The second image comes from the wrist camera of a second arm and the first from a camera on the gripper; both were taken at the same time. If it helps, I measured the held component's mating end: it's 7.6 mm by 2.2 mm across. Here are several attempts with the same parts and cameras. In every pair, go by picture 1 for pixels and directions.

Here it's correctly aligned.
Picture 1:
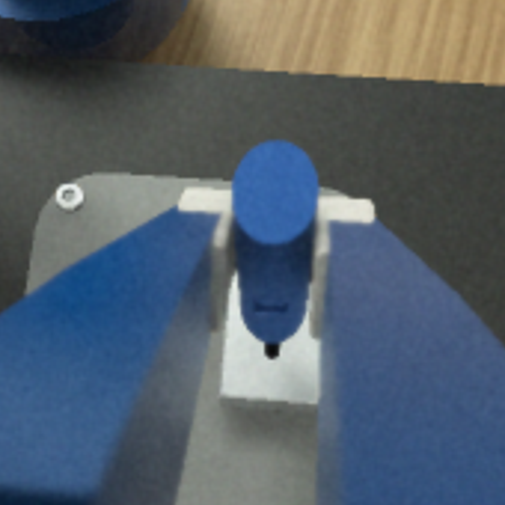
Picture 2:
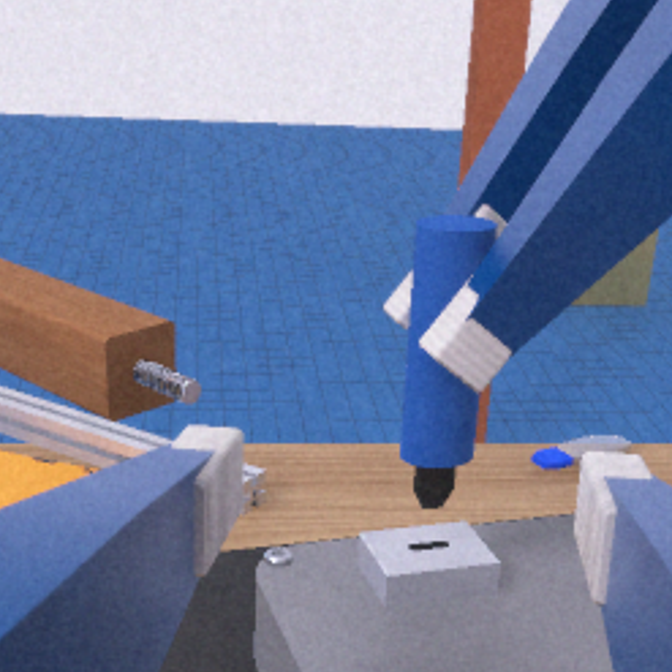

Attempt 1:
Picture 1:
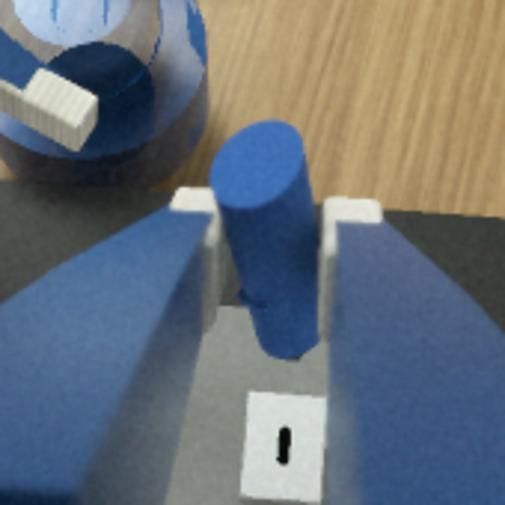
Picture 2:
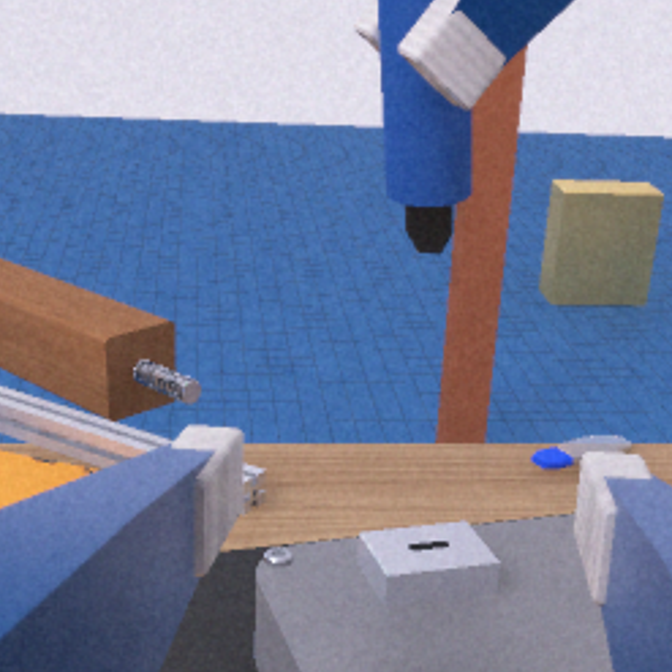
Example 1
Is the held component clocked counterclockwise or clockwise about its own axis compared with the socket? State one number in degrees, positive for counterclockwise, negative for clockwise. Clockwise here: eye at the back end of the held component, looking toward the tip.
-29
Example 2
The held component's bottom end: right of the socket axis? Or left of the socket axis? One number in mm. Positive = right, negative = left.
0.6
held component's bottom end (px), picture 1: (301, 350)
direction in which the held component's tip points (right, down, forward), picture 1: [0.15, 0.48, 0.87]
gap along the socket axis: 53.8 mm

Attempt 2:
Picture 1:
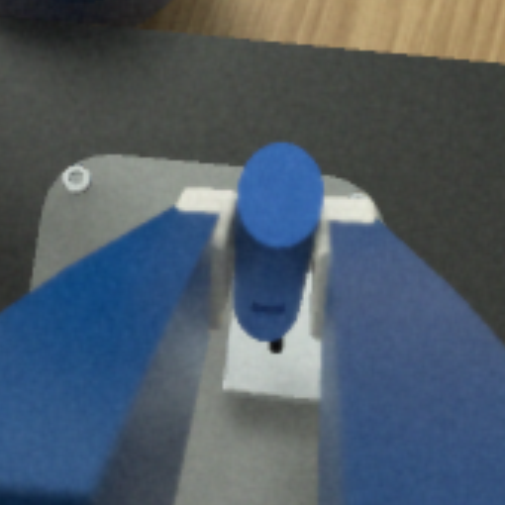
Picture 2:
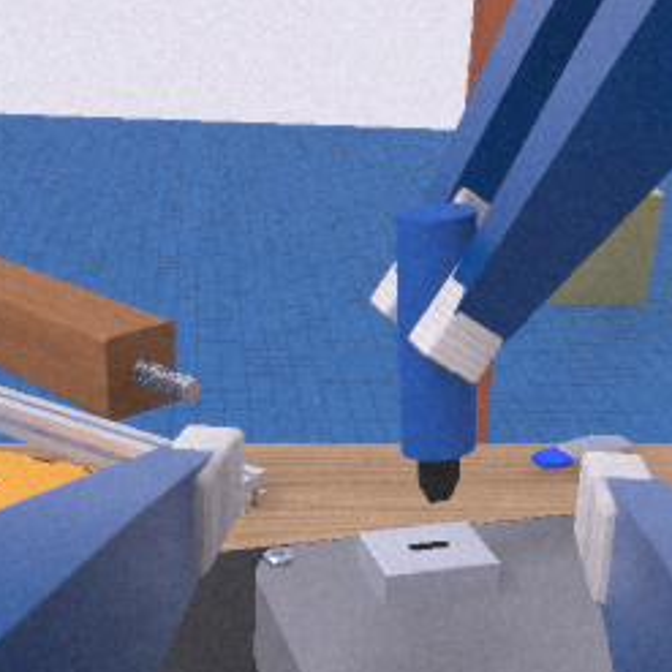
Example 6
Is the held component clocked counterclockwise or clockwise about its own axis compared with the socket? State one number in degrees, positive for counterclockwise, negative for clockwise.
1
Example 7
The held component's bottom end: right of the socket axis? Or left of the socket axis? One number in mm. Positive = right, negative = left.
-2.3
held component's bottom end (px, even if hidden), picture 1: (264, 318)
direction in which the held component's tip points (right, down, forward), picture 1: [-0.02, 0.31, 0.95]
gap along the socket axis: 10.3 mm

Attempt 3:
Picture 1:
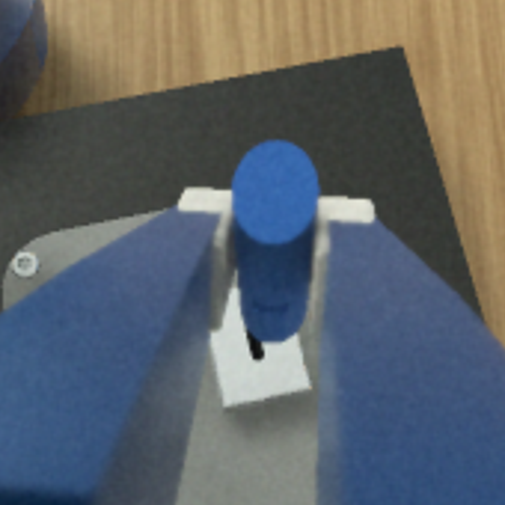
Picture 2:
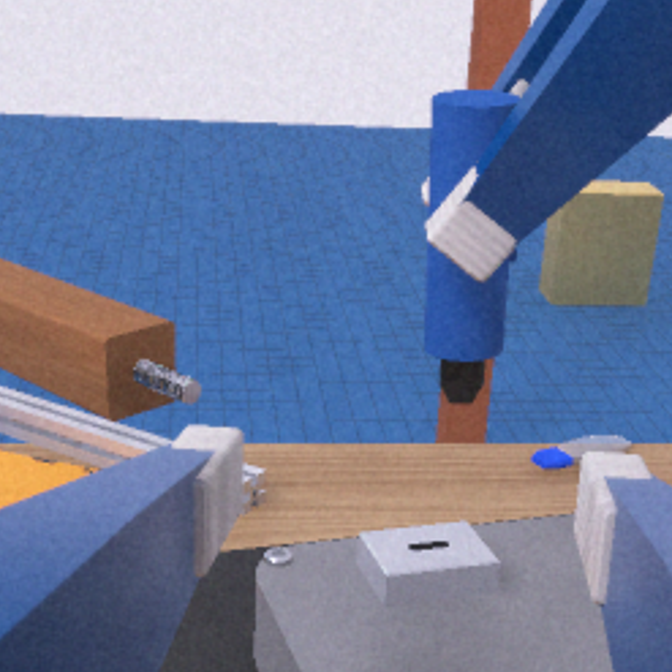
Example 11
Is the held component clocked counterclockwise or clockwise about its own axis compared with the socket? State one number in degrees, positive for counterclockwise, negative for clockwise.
-18
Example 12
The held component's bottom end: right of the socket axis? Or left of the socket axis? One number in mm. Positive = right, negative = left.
1.0
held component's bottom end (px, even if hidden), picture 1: (273, 321)
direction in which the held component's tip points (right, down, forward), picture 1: [0.02, 0.32, 0.95]
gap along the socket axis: 27.6 mm
